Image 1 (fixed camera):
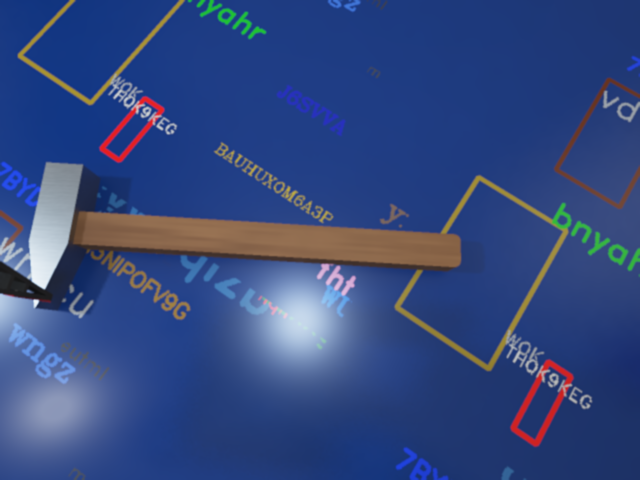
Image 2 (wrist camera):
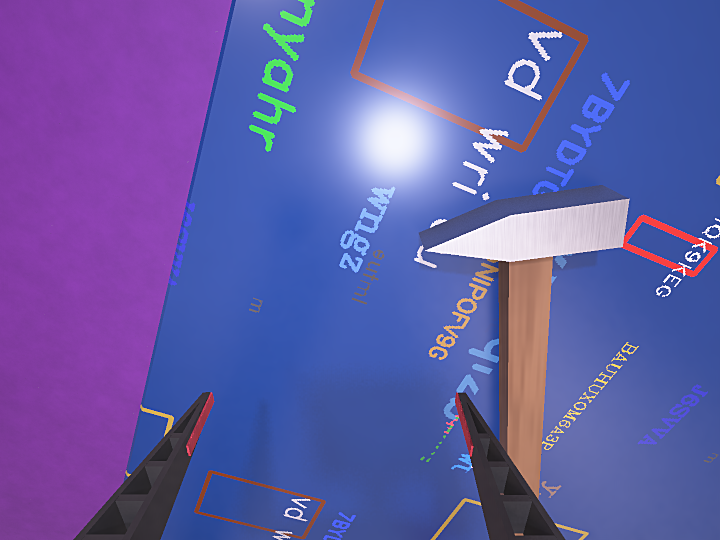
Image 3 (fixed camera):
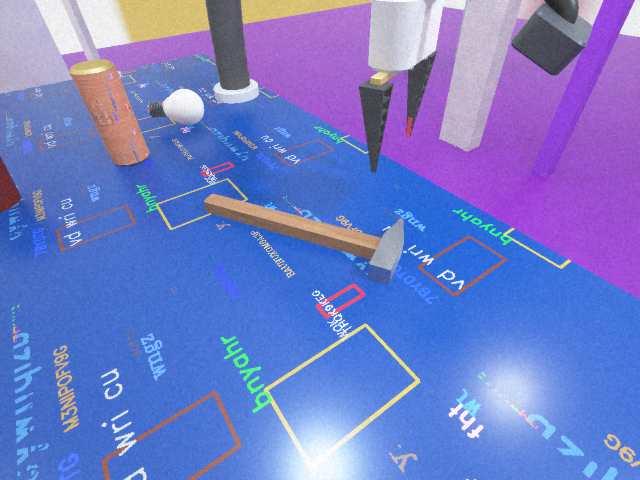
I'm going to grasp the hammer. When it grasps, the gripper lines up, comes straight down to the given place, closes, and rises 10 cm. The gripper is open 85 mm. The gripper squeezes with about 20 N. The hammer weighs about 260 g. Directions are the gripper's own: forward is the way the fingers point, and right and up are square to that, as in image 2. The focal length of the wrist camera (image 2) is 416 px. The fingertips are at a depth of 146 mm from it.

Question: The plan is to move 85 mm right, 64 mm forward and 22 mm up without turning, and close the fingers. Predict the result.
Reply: It's held firmly, and lifts cleanly.

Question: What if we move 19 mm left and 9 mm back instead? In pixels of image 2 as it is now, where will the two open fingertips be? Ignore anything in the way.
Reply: [148, 417] and [404, 417]

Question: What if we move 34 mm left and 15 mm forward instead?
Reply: [138, 369] and [359, 369]

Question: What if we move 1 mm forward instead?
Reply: [214, 394] and [454, 394]

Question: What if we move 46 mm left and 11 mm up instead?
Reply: [74, 372] and [323, 372]

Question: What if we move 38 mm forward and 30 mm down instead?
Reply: [250, 388] and [432, 388]

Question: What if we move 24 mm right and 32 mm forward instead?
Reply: [295, 342] and [498, 342]

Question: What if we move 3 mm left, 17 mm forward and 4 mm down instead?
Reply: [222, 372] and [438, 372]

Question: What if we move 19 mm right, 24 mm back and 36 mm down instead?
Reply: [262, 527] and [514, 528]
